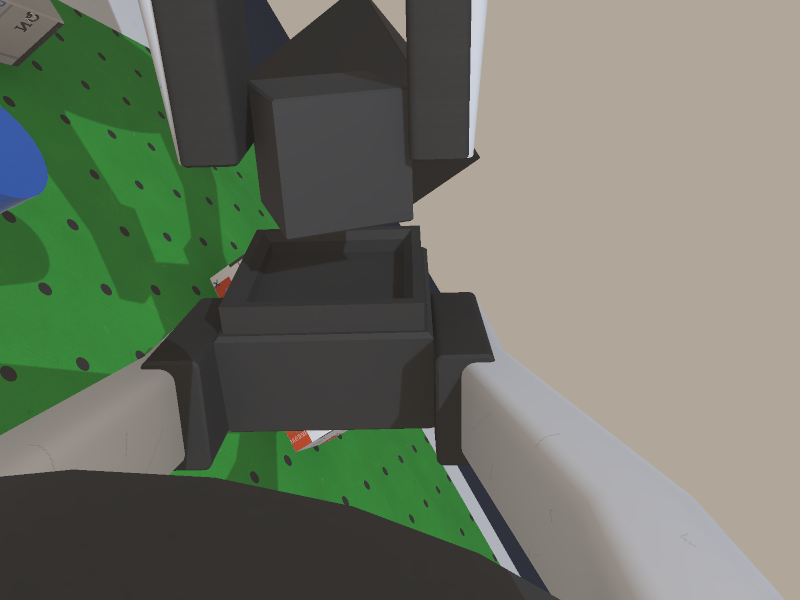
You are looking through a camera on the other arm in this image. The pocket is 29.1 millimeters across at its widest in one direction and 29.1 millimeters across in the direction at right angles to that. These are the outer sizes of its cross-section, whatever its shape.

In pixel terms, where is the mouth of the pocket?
(330, 261)
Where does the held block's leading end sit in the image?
(333, 211)
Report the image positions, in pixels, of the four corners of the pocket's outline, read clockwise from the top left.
(270, 235), (403, 232), (404, 294), (242, 297)
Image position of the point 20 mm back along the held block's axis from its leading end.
(325, 99)
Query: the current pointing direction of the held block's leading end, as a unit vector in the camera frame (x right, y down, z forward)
[0.03, 0.90, 0.44]
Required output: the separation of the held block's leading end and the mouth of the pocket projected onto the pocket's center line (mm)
12.6 mm
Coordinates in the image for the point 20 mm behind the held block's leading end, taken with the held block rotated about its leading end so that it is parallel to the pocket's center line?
(325, 100)
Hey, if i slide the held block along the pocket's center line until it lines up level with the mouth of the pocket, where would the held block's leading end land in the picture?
(338, 273)
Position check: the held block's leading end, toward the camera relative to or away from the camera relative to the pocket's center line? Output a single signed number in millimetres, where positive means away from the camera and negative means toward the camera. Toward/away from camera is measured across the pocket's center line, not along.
-5.7
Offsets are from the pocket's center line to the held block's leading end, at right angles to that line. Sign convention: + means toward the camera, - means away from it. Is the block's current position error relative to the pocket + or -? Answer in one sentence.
The error is +.
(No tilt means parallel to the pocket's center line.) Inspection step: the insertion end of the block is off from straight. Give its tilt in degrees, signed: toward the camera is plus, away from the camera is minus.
2°
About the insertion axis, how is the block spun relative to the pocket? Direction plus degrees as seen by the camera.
CCW 21°
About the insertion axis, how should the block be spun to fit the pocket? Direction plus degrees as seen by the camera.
CW 21°
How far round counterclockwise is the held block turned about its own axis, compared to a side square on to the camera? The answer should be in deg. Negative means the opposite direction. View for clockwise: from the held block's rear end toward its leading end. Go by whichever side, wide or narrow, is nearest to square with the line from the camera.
15
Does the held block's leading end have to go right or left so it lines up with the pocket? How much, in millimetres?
Left, 1.4 mm
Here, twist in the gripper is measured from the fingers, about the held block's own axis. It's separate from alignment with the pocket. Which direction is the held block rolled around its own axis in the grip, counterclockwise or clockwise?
Counterclockwise
